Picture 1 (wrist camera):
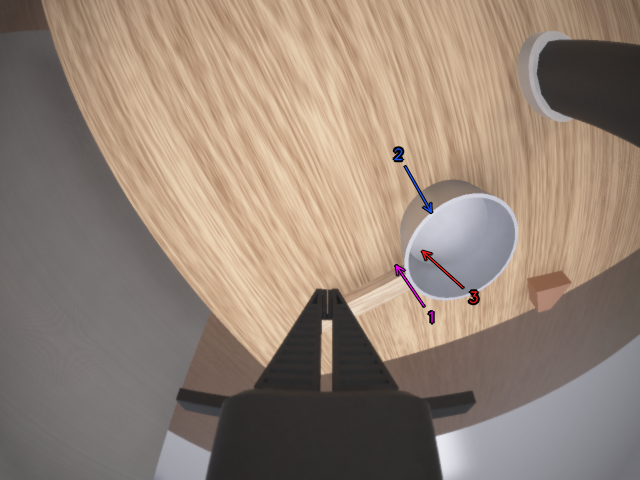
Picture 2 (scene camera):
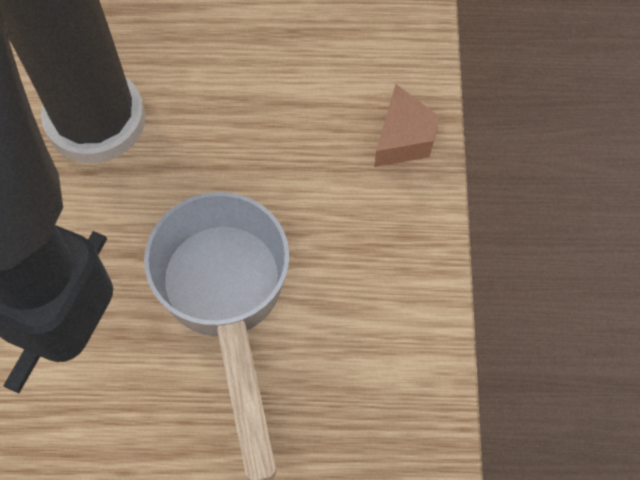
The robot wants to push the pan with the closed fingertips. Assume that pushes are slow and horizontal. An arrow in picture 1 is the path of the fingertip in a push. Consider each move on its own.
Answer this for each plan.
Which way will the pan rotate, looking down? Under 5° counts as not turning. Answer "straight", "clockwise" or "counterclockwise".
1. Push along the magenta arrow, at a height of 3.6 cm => clockwise
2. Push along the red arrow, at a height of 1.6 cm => clockwise
